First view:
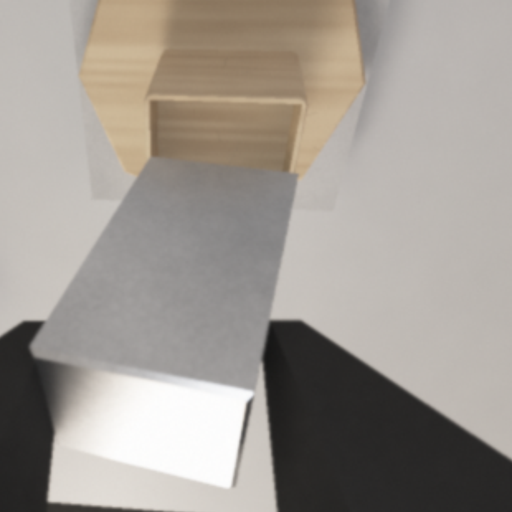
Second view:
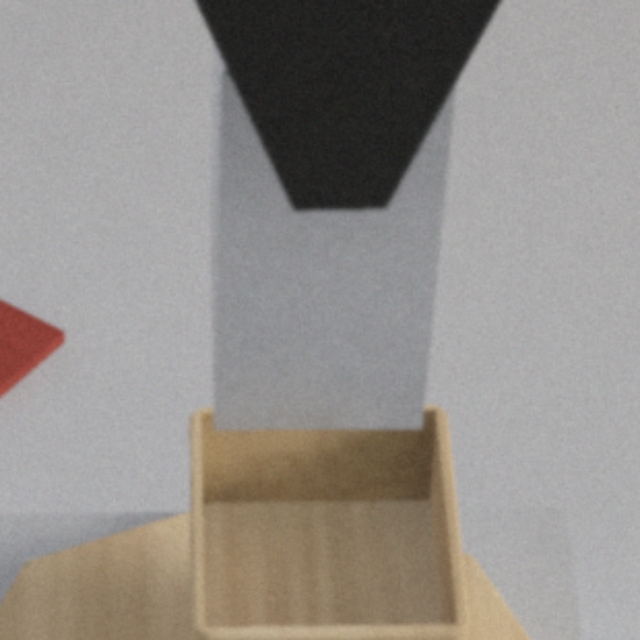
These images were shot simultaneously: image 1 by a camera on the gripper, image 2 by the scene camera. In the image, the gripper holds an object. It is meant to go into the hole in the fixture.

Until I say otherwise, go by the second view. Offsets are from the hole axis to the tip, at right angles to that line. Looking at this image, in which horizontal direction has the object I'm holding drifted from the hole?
To the left.
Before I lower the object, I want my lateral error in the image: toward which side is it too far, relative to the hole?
The left.
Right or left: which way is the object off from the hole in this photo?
It's off to the left.
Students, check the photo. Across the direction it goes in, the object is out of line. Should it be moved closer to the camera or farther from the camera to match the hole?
Closer
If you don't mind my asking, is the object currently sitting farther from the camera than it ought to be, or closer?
farther
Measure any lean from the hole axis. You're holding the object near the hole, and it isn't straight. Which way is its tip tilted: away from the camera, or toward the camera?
away
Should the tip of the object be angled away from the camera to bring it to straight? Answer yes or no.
no
